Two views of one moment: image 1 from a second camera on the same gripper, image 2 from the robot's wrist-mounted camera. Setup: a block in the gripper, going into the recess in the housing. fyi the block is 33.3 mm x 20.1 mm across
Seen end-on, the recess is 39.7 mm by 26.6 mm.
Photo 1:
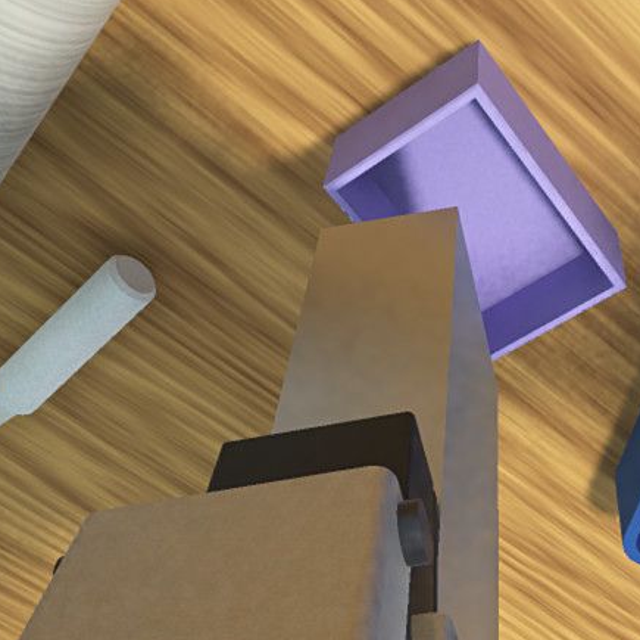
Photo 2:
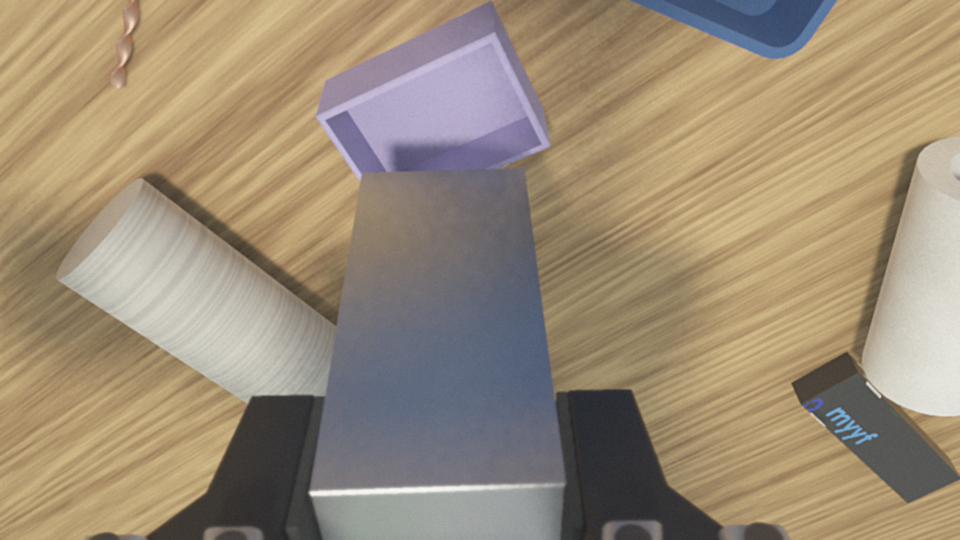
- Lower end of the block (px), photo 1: x=413, y=312
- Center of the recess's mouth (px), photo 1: x=478, y=239
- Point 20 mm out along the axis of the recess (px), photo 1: x=476, y=309
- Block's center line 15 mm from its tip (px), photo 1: x=407, y=371
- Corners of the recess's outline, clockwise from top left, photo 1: x=335, y=190, x=475, y=97, x=614, y=286, x=481, y=360
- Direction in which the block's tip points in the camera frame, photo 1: [0.04, -0.61, 0.79]
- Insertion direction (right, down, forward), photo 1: [0.04, -0.61, 0.79]
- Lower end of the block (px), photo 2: x=445, y=210
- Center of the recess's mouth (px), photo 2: x=435, y=132
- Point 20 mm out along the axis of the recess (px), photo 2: x=433, y=181
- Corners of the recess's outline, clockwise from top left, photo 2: x=324, y=120, x=491, y=42, x=542, y=144, x=386, y=210
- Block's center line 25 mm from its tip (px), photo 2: x=444, y=285
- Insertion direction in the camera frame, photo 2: [-0.03, -0.63, 0.78]
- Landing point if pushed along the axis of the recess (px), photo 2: x=446, y=171
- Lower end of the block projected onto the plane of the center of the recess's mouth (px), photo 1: x=419, y=259

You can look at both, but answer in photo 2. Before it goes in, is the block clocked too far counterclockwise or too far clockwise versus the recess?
clockwise

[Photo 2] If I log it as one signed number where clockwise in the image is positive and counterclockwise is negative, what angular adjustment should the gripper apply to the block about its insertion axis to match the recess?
-24.4°

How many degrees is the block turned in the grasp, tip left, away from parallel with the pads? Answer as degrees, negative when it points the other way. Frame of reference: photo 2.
1.3

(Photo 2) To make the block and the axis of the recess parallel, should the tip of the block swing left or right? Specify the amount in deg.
0.0°

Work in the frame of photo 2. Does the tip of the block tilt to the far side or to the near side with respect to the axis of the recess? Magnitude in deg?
0.0°

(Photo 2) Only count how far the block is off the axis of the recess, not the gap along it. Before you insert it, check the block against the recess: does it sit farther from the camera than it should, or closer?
Farther
